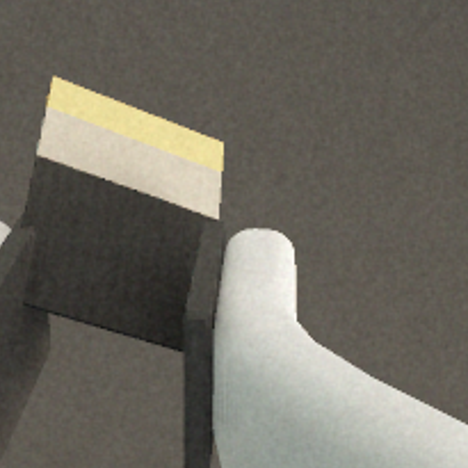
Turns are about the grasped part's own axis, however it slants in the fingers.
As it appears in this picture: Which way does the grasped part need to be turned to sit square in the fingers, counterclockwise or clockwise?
Counterclockwise
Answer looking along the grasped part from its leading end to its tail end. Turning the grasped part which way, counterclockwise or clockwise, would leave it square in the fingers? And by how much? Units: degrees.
Clockwise, 27 degrees
